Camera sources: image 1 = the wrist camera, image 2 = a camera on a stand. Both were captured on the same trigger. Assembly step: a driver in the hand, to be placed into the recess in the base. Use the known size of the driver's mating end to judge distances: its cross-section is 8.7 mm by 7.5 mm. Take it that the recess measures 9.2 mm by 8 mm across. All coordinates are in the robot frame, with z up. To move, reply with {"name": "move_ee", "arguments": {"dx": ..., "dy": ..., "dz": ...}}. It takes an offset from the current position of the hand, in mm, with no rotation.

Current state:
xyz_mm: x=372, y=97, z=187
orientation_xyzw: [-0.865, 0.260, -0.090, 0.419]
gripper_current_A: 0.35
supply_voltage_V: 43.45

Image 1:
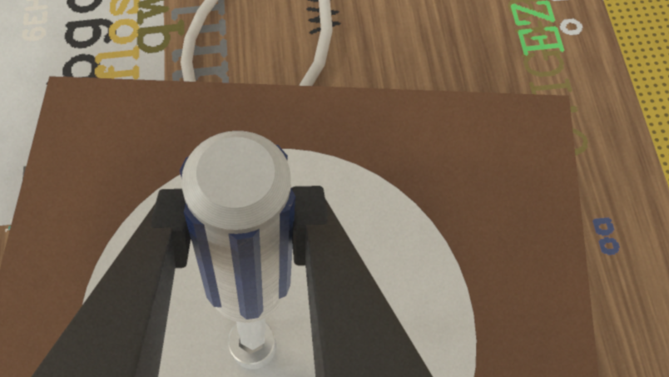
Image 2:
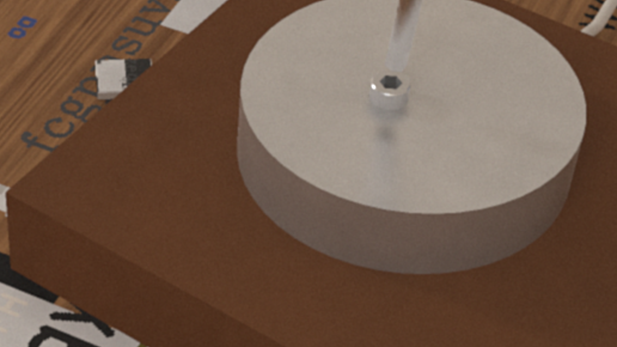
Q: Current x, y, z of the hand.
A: x=372, y=97, z=187
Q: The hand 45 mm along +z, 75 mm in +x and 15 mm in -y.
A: {"name": "move_ee", "arguments": {"dx": 75, "dy": -15, "dz": 45}}
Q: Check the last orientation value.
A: [-0.865, 0.260, -0.090, 0.419]
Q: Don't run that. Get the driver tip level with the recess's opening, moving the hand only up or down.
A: {"name": "move_ee", "arguments": {"dx": 0, "dy": 0, "dz": -10}}
